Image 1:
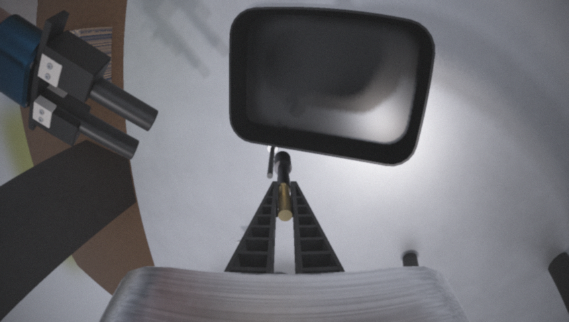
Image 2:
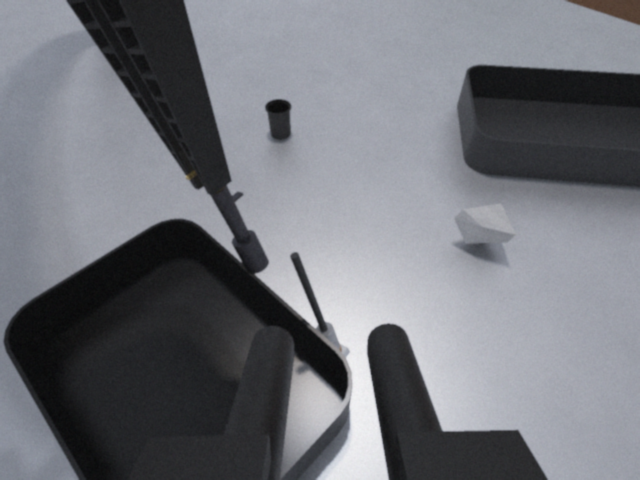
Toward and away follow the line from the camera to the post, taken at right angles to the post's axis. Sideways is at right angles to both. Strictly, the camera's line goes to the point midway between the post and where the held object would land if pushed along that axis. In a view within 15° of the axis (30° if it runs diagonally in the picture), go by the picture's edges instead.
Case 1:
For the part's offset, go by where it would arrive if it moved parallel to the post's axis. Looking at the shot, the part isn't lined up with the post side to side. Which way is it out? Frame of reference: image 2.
Left

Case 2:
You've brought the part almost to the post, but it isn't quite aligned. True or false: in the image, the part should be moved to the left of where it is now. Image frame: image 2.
False
